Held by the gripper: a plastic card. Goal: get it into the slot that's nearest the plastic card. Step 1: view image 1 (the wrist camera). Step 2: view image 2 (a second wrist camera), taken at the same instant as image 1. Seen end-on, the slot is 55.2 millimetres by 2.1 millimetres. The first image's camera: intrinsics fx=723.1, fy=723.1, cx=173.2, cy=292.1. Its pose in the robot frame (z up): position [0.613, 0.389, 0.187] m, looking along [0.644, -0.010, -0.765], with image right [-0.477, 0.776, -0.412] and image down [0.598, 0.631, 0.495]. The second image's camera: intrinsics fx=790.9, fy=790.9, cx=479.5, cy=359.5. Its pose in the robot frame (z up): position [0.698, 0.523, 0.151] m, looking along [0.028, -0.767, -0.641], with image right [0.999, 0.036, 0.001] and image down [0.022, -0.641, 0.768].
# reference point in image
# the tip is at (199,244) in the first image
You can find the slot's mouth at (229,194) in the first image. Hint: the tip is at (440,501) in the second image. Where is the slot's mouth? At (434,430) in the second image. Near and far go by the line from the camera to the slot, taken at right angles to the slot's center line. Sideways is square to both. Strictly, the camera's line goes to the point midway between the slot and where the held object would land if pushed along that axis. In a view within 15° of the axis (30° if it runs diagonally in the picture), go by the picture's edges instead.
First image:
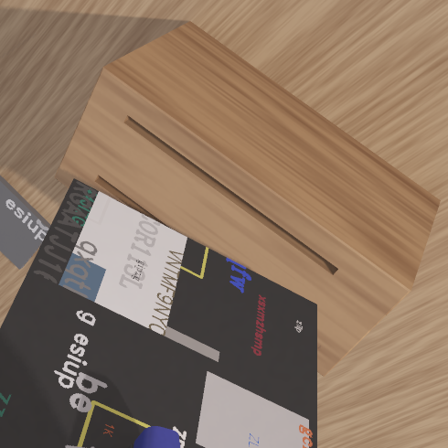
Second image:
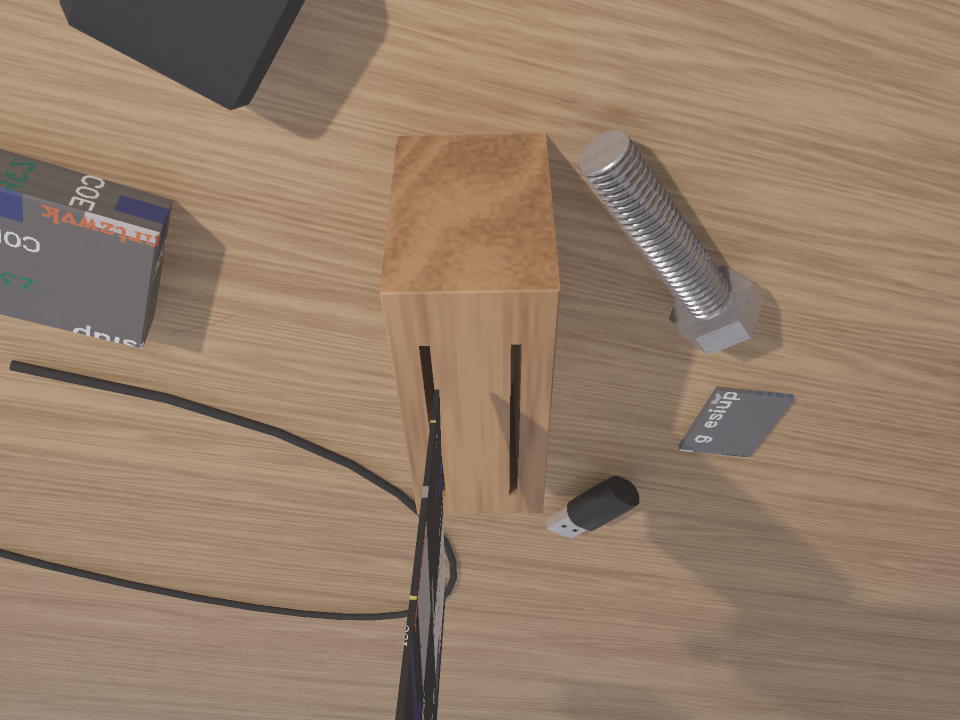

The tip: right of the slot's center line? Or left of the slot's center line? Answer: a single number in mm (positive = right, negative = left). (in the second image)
1.9
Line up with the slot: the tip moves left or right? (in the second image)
Left
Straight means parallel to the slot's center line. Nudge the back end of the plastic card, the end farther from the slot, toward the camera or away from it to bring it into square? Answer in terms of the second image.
Away from it
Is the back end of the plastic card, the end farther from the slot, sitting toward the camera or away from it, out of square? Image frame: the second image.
Toward the camera
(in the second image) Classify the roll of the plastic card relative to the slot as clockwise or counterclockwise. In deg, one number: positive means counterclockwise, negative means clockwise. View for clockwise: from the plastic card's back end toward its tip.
-1.3
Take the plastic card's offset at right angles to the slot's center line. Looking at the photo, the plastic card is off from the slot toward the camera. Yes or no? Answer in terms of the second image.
Yes
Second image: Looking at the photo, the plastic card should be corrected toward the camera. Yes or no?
No
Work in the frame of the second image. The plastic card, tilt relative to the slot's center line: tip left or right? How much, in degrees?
Right, 2.3°
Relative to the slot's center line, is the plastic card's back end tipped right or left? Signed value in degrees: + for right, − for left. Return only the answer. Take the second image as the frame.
-2.3
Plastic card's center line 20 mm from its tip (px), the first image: (184,312)
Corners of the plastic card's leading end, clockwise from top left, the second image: (434,394), (439,395), (445,589), (441,589)
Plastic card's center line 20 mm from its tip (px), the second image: (433,580)
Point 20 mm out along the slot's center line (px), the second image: (430,514)
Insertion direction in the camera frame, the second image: [0.00, -0.77, 0.64]
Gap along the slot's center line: 18.1 mm
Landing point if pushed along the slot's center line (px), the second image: (443,425)
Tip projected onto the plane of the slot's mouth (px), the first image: (232,206)
